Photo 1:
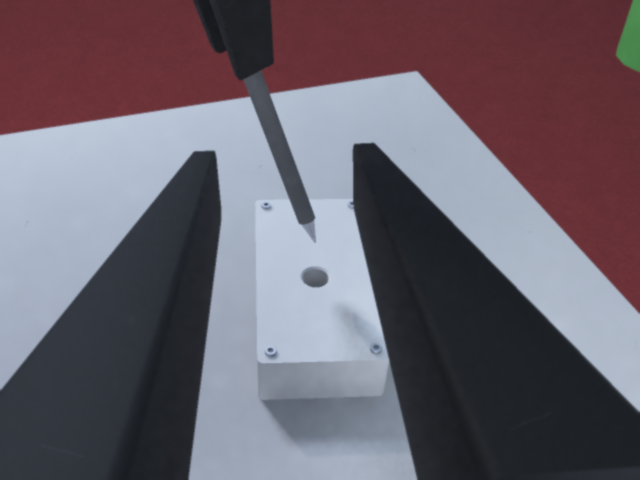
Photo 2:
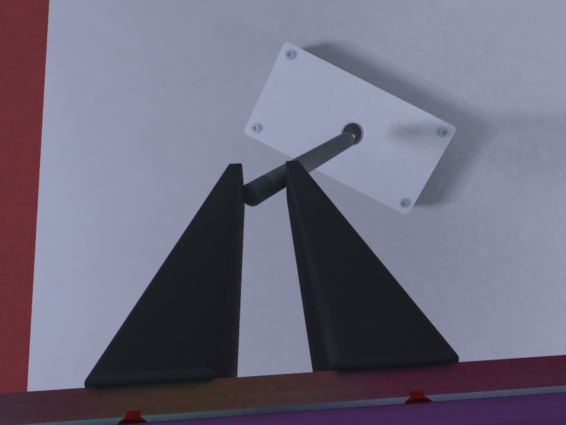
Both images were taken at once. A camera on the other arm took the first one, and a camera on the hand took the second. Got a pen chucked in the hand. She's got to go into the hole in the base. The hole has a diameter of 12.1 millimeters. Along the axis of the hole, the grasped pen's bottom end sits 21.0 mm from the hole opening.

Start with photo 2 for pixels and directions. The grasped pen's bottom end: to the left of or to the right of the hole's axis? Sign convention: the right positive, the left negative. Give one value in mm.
-0.7
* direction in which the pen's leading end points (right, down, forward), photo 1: [0.31, 0.84, 0.44]
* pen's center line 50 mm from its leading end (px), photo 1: [276, 139]
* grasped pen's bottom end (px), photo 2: [354, 135]
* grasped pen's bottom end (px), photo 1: [315, 242]
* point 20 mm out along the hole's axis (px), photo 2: [355, 133]
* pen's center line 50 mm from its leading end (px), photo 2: [314, 158]
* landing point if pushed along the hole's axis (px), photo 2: [352, 135]
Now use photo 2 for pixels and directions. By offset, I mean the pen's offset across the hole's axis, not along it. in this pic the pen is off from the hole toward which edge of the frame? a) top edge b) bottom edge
b
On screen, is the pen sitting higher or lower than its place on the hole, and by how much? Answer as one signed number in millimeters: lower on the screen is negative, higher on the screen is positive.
-0.8 mm
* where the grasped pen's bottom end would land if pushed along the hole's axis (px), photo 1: [313, 276]
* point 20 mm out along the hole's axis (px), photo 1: [317, 244]
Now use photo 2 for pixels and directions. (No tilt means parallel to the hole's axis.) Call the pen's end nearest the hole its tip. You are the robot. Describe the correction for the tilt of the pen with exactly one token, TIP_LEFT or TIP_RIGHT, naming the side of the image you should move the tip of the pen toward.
TIP_LEFT
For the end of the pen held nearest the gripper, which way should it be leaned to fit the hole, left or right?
right
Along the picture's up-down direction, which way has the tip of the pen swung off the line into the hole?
Upward
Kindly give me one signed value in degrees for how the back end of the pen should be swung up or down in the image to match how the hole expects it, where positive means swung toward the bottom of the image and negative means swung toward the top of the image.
-11°
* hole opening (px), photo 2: [353, 133]
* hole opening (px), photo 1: [315, 276]
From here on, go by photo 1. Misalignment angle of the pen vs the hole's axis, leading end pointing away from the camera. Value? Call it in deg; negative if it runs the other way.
-14
